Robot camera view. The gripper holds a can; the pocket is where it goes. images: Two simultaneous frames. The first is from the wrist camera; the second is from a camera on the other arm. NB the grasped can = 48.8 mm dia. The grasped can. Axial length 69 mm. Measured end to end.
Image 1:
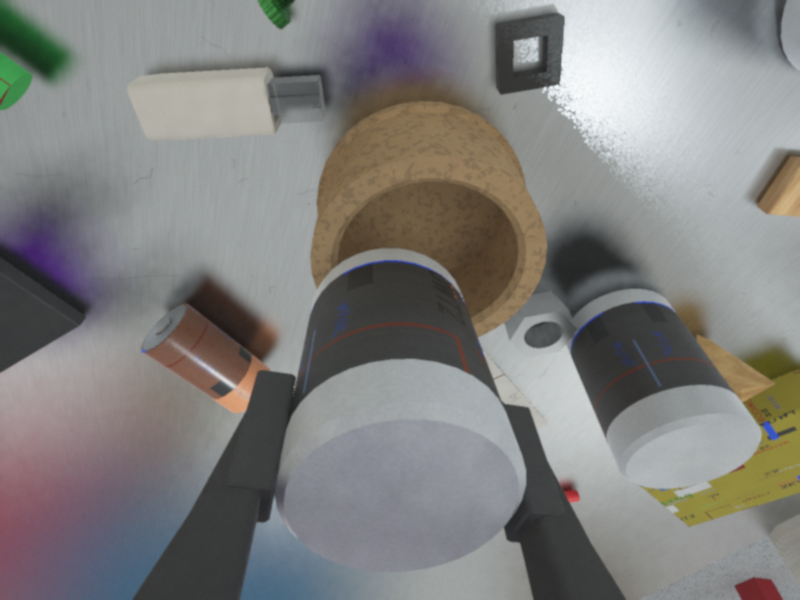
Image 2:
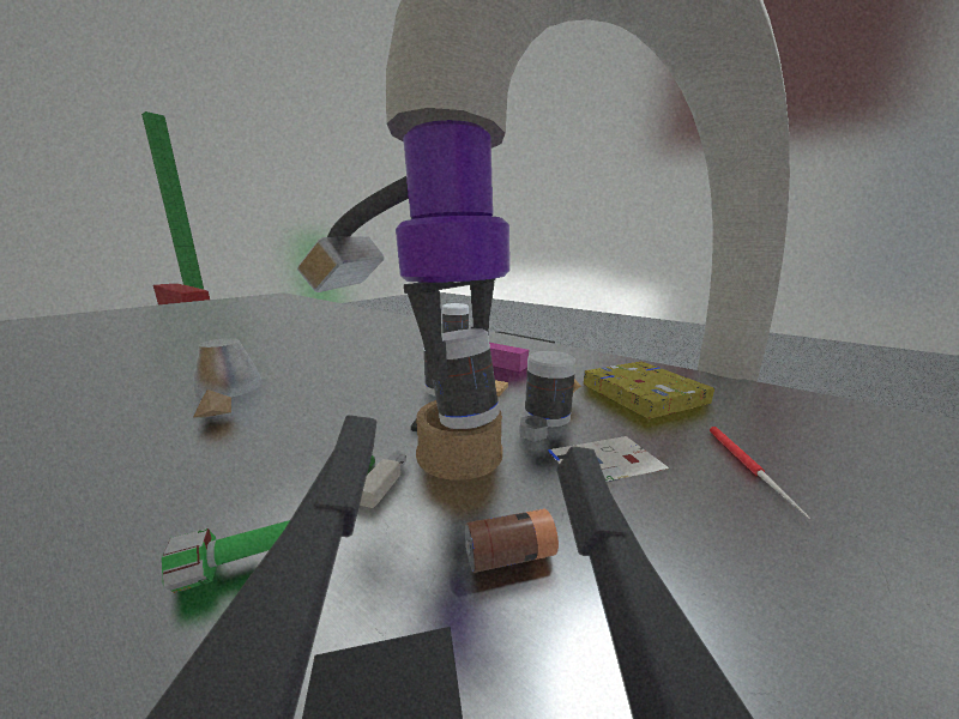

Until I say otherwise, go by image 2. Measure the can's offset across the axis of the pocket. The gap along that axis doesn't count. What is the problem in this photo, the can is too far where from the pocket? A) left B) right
B

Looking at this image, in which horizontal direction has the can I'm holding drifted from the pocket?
To the right.

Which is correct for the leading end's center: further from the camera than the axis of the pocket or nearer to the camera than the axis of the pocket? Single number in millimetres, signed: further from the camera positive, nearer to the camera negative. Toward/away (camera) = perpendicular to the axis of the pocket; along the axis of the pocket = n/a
-17.1

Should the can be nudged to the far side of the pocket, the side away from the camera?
Yes

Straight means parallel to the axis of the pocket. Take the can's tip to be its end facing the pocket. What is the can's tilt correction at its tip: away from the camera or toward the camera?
The tip needs 5.9° away from the camera.

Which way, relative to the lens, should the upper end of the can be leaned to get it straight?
Toward the lens

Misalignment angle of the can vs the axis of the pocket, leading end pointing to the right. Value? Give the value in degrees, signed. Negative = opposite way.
9.1

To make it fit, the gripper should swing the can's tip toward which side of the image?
Left
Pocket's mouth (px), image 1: (428, 268)
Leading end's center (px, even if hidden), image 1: (388, 315)
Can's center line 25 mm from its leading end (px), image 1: (392, 363)
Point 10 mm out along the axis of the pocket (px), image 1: (431, 288)
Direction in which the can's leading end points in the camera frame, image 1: [-0.07, -0.49, 0.87]
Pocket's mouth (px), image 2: (459, 414)
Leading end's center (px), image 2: (470, 417)
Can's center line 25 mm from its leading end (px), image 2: (465, 388)
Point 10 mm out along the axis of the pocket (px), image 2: (459, 403)
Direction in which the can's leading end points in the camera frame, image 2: [0.15, 0.96, 0.22]
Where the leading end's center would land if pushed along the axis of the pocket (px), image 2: (470, 423)
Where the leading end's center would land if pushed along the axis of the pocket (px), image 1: (388, 303)
